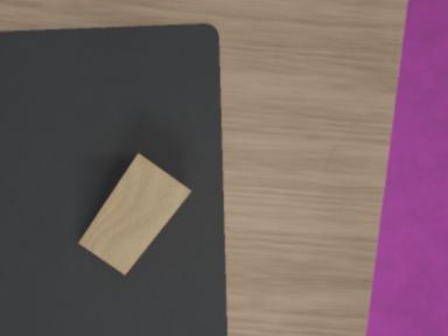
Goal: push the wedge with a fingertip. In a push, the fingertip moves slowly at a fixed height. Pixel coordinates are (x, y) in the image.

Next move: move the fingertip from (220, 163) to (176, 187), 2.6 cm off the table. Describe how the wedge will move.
It slides along with almost no turn.

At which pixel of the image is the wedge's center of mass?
(140, 205)

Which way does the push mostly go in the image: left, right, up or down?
left
